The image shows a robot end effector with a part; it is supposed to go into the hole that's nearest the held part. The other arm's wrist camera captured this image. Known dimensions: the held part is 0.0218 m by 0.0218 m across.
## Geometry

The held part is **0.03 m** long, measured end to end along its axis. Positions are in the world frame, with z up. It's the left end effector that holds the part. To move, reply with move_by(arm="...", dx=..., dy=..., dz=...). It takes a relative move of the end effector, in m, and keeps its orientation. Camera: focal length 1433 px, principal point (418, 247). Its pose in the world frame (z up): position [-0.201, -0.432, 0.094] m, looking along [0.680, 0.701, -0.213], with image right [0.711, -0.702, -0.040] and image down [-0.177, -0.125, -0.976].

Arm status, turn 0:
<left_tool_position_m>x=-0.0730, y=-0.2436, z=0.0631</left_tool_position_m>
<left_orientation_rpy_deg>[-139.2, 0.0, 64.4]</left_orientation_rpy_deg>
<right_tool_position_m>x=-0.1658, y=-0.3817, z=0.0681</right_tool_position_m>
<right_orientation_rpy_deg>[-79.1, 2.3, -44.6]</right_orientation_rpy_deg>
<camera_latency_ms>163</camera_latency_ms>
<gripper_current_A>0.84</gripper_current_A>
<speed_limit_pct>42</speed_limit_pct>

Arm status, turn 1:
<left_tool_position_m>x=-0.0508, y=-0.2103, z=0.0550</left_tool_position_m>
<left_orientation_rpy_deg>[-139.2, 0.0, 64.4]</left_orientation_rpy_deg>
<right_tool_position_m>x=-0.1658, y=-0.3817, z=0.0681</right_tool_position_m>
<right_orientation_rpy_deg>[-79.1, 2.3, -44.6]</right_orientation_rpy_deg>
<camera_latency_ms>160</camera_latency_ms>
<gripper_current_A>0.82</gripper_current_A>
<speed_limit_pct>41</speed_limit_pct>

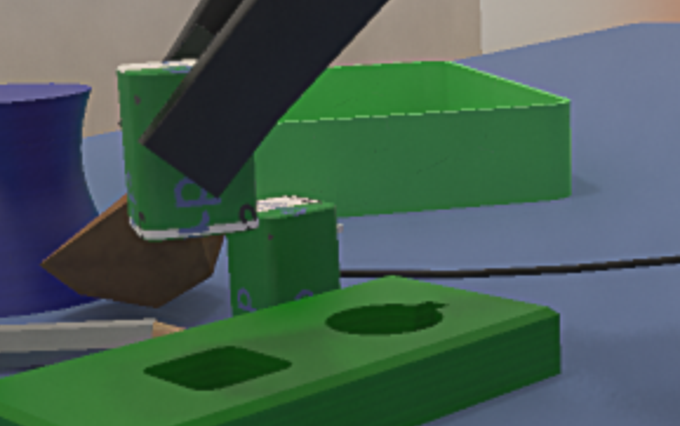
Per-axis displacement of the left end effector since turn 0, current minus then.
x=0.0222, y=0.0333, z=-0.0081
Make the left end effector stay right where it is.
move_by(arm="left", dx=0.0000, dy=0.0000, dz=0.0000)
